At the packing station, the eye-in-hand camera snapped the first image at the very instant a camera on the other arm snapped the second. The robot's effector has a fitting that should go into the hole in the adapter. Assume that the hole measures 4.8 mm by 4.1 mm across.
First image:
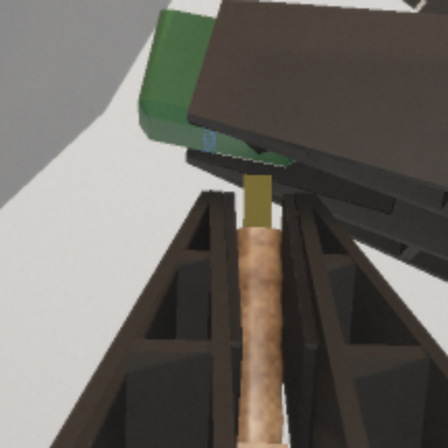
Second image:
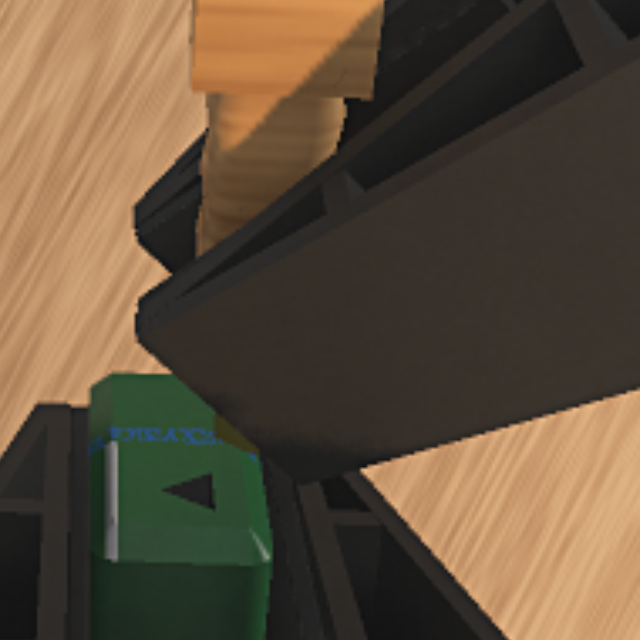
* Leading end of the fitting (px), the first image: (257, 176)
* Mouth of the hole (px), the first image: (259, 148)
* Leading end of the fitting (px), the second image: (242, 438)
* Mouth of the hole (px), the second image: (195, 490)
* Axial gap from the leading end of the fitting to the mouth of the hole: 5 mm
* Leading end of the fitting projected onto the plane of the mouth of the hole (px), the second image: (237, 494)
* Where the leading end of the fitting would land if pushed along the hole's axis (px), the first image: (263, 141)
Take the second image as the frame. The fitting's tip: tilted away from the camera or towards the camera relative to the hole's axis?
Away
